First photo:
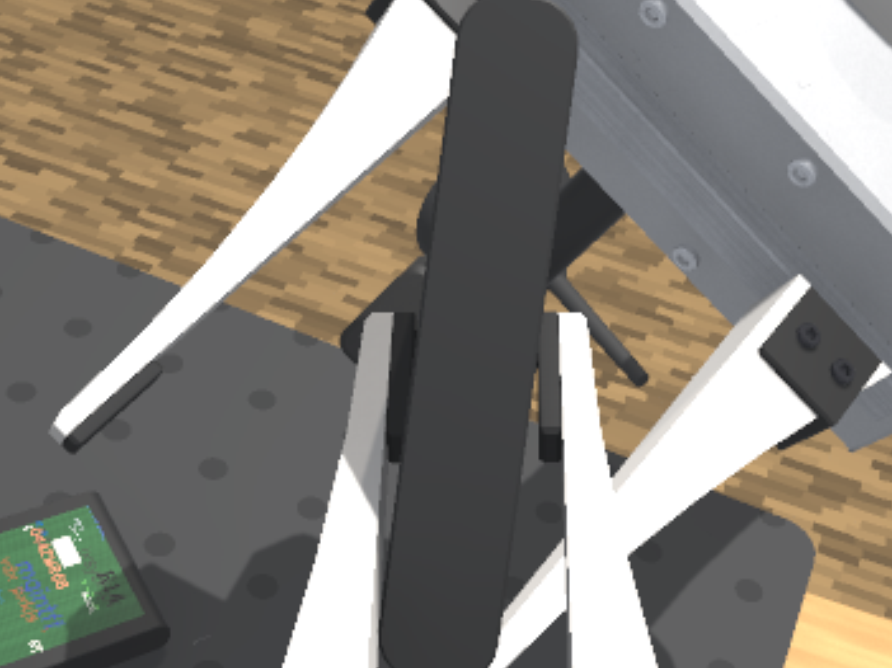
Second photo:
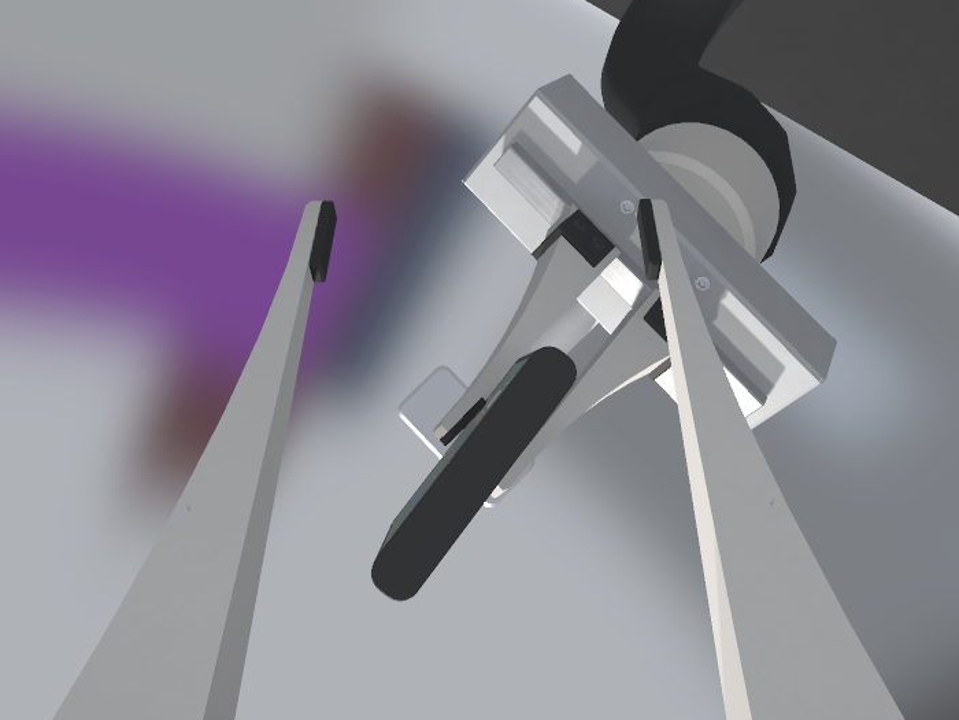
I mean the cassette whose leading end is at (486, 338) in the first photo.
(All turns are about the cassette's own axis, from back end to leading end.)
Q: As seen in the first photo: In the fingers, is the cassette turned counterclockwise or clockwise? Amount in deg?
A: 8 degrees clockwise
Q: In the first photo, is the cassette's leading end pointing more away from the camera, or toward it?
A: Away
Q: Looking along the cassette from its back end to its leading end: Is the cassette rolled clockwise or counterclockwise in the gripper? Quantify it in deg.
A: 8 degrees clockwise
